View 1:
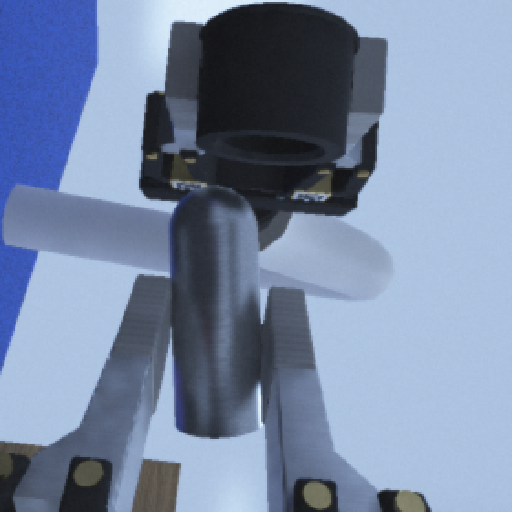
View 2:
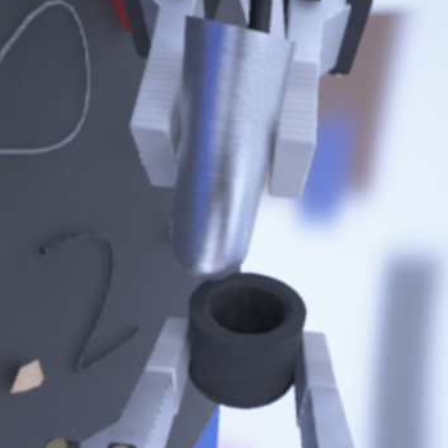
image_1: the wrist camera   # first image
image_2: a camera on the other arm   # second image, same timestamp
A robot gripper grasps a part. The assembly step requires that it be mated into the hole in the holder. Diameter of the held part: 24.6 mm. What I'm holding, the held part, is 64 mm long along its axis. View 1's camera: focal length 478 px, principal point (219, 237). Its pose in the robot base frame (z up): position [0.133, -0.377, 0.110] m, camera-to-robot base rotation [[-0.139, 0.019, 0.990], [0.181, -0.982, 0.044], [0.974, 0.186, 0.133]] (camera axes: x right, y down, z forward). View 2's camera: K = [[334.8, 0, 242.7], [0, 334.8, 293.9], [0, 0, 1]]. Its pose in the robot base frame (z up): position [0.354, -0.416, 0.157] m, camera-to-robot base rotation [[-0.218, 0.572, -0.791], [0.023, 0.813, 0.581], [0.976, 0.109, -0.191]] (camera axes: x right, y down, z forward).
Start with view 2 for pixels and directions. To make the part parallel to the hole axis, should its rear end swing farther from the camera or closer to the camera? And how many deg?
Farther, 1°
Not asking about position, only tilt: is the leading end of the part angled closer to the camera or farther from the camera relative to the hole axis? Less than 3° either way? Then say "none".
none
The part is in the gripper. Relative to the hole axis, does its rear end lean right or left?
Right
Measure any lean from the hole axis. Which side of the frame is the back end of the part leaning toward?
Right
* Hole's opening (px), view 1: (269, 150)
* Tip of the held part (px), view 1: (211, 186)
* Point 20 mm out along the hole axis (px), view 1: (262, 221)
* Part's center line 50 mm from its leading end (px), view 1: (217, 368)
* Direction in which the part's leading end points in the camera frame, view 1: [-0.03, -1.00, 0.03]
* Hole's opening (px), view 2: (248, 303)
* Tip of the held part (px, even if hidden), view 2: (205, 272)
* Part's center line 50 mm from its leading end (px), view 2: (231, 102)
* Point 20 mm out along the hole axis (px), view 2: (253, 254)
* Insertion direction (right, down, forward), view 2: [-0.07, 0.80, 0.60]
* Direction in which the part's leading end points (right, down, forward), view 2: [-0.19, 0.78, 0.59]
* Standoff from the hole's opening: 12 mm
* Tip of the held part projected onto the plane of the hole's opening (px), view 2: (205, 300)
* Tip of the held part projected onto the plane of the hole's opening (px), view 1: (215, 145)
